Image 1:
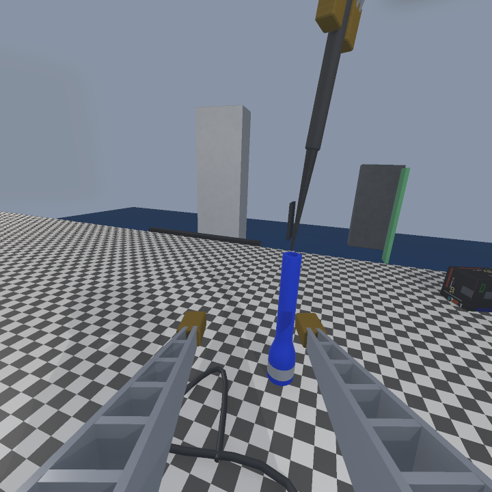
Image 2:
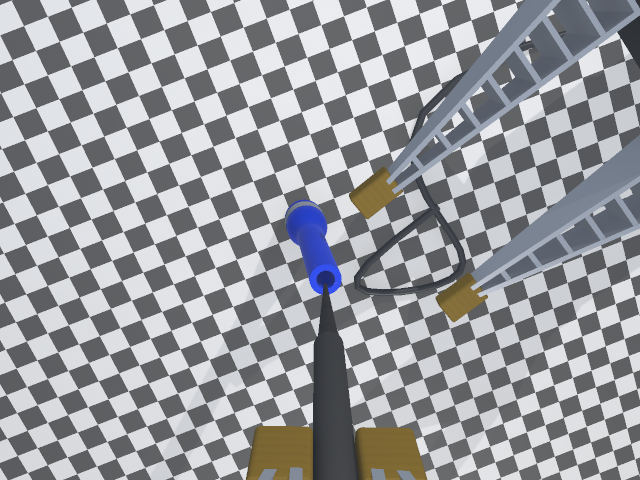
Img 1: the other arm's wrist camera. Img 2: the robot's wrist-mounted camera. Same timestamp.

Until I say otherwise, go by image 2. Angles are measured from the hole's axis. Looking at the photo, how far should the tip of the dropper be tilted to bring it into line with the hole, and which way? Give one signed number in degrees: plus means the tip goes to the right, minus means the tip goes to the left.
-4°
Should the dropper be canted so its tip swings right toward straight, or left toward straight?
Left
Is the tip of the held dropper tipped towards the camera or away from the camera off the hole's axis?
Away
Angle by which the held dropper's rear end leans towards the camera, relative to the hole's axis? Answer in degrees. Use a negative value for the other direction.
5
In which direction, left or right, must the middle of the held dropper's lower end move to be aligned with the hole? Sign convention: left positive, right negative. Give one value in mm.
-0.7
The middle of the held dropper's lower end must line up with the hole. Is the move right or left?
Right
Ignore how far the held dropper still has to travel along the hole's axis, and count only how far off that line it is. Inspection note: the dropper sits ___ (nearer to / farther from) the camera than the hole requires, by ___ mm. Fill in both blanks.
Farther from, 1.0 mm
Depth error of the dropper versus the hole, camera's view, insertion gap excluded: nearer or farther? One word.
farther
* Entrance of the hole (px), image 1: [292, 254]
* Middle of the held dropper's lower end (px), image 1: [291, 250]
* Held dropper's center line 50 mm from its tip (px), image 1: [310, 157]
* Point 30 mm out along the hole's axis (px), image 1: [297, 200]
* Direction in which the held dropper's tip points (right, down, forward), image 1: [-0.15, 0.96, 0.25]
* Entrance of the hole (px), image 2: [325, 279]
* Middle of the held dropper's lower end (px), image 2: [325, 284]
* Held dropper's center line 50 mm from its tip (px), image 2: [328, 339]
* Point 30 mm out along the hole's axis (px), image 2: [337, 313]
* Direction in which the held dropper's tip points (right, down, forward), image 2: [-0.01, -0.21, 0.98]
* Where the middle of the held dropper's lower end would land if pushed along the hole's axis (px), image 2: [324, 282]
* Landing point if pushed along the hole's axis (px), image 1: [290, 254]
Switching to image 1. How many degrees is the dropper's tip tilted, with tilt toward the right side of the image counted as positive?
-6°
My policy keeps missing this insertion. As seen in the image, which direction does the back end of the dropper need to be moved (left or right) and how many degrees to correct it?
Left, 6 degrees
